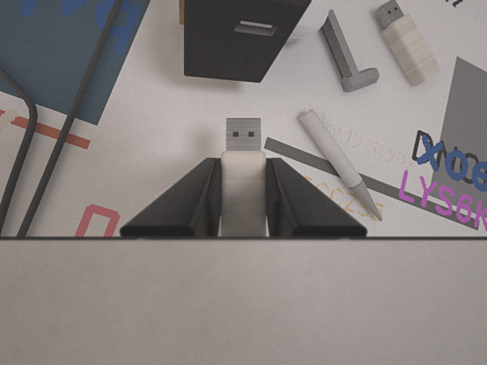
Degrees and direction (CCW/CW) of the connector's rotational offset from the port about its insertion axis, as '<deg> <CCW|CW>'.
13 CCW
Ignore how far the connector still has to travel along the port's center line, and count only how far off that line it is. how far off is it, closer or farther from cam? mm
farther, 15 mm
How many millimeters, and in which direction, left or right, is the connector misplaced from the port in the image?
4 mm, left
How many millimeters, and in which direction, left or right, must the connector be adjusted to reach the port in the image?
4 mm, right
